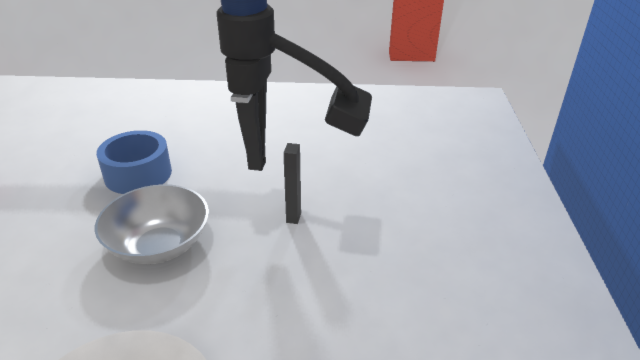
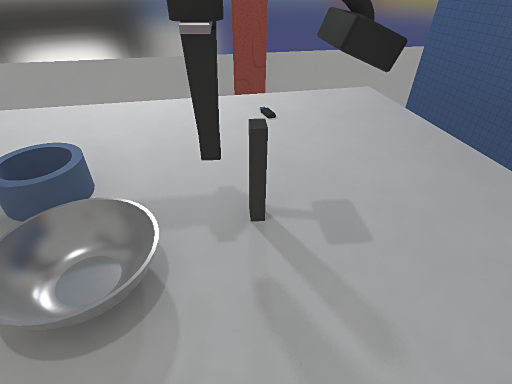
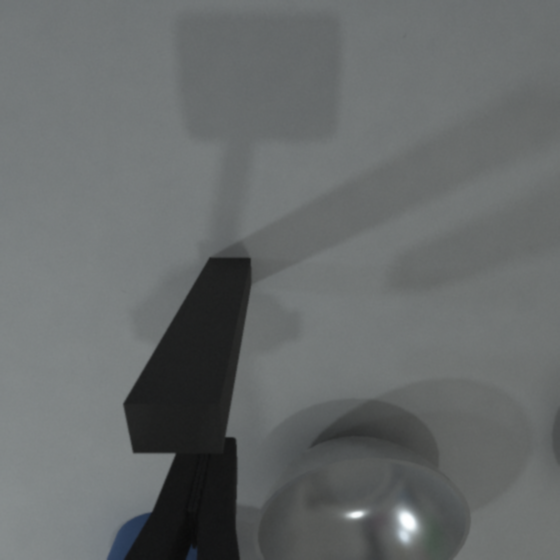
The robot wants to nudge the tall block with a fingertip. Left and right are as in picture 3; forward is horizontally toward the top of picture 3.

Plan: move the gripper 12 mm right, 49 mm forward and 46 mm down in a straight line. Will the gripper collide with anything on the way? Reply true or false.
true
